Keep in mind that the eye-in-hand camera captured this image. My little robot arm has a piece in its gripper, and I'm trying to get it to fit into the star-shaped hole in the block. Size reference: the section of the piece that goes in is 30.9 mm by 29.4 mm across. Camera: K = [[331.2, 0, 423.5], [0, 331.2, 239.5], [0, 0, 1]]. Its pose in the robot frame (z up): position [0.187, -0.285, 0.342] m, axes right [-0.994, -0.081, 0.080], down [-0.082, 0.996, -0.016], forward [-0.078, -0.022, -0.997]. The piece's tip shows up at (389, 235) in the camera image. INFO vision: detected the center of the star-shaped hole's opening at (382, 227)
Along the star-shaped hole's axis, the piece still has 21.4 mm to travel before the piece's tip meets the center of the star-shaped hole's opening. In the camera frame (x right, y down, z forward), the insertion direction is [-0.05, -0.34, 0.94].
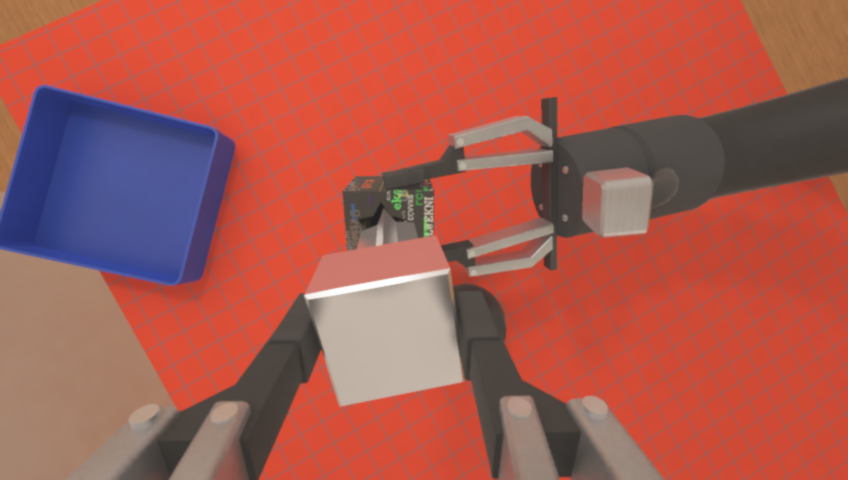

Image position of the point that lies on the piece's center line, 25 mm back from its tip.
(389, 251)

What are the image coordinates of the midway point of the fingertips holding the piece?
(391, 311)

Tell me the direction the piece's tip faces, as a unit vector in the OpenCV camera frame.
[-0.11, -0.34, 0.93]

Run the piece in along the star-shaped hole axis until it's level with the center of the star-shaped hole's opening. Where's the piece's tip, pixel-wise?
(390, 224)

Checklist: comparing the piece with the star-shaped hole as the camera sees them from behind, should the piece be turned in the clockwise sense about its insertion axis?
Yes

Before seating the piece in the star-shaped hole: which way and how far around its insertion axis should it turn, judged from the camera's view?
clockwise 9°

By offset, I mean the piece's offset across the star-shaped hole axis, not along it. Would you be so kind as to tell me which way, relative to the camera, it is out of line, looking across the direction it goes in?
Toward the camera

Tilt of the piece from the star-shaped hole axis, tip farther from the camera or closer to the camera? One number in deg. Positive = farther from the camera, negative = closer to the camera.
+1

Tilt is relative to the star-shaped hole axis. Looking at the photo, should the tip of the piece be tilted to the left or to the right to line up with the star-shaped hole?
To the right.

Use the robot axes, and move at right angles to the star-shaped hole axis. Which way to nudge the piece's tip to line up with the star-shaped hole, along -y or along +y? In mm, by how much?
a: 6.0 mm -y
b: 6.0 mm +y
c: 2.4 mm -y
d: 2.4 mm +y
d

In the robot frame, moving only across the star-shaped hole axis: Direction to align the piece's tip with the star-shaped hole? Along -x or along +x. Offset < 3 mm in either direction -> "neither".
+x

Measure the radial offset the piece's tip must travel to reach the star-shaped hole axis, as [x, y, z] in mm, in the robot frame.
[5.5, 2.4, -0.9]

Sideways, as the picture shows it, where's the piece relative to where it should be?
Too far right

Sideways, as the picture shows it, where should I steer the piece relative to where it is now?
Further left

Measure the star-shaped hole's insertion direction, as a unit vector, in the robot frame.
[0.00, -0.36, -0.93]

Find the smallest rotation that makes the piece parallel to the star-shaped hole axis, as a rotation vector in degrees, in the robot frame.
[0, 3, -1]
